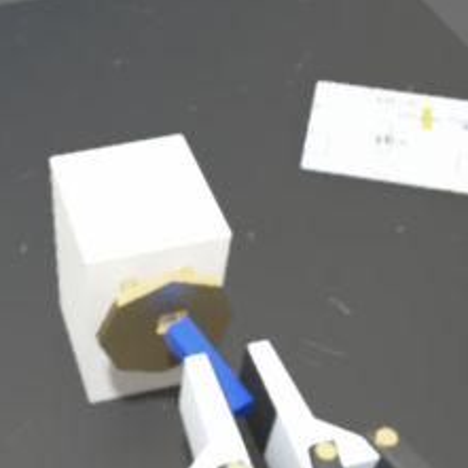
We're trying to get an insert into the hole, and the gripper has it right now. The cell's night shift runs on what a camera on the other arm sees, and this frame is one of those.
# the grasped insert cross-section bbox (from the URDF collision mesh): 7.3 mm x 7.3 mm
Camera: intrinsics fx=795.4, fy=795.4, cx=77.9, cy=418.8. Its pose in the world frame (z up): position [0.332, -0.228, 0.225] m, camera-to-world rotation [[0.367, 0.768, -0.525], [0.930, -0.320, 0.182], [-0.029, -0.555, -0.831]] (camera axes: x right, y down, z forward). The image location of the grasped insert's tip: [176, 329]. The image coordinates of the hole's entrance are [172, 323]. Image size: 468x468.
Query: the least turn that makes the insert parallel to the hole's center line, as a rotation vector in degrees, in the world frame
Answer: [-1, -4, -16]

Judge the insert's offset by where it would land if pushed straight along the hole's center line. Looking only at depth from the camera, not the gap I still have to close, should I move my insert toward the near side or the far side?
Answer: Toward the far side.

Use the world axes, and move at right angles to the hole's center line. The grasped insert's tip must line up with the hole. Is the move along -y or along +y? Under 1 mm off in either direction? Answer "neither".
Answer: neither

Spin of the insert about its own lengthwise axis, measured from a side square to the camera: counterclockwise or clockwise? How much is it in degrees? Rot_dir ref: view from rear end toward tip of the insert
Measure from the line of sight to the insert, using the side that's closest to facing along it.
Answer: Unclear from this view: probably between 38 degrees clockwise and 5 degrees clockwise. I'd look again from closer, or from another side.

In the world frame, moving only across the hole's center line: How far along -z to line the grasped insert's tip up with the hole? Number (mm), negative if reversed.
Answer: 2.5

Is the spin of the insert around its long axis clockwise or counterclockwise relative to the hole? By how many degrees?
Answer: Unclear from this view: probably between 11 degrees clockwise and 21 degrees counterclockwise. I'd look again from closer, or from another side.

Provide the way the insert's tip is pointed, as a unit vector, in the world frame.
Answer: [-0.99, -0.14, 0.06]

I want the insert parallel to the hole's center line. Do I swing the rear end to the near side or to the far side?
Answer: near side

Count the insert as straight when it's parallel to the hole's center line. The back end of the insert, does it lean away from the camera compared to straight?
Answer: Yes

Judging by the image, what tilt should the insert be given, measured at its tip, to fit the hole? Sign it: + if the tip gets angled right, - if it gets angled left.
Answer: 14°

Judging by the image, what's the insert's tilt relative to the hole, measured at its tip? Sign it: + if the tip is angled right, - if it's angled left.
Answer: -14°
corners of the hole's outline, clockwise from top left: [160, 316], [186, 311], [183, 329], [159, 334]
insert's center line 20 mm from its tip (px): [216, 380]
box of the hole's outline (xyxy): [159, 311, 186, 334]
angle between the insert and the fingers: 16 degrees
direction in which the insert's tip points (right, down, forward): [-0.49, -0.75, 0.44]
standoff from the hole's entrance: 4.5 mm
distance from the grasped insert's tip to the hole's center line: 2.5 mm
